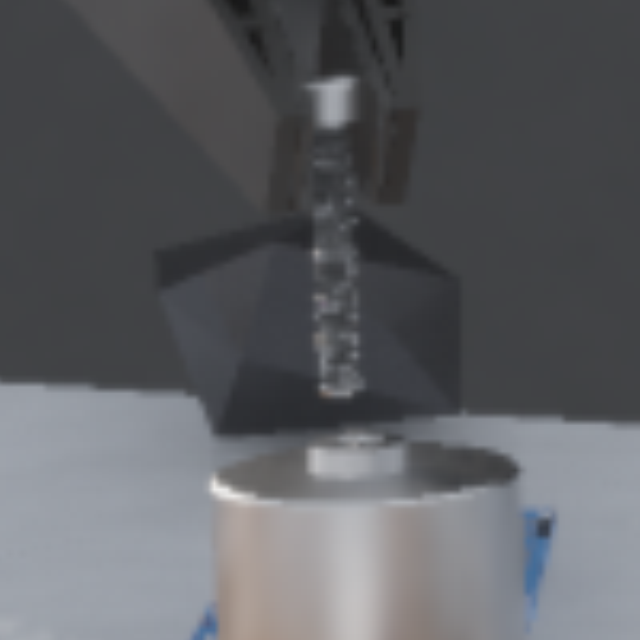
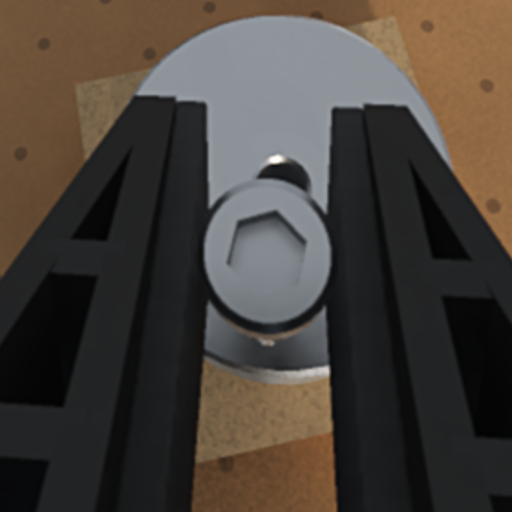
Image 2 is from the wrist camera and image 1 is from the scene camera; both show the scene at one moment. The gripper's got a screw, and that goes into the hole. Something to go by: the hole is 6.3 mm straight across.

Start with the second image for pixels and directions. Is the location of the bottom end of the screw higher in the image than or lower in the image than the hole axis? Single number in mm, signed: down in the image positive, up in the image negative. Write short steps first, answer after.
Lower end at (266, 313), hole at (281, 187)
Gap along the axis ≈ 4.8 mm
Pushed straight in, it lands at (266, 317)
Its miss has a component of 129.6 px down in the image
Scale that way ≈ 9.58 px/mm
Offset = 129.6 / 9.58 = 13.5 mm
=> 13.5
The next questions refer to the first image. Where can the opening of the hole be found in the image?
(357, 441)
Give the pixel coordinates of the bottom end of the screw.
(340, 389)
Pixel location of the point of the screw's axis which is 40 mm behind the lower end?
(328, 104)
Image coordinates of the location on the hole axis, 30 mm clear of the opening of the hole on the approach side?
(348, 223)
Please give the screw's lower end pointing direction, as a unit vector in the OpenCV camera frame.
[0.04, 1.00, 0.07]
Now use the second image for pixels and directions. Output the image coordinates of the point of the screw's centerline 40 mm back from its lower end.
(266, 260)
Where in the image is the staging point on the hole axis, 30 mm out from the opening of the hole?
(286, 117)
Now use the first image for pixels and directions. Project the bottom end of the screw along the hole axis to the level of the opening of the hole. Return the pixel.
(341, 424)
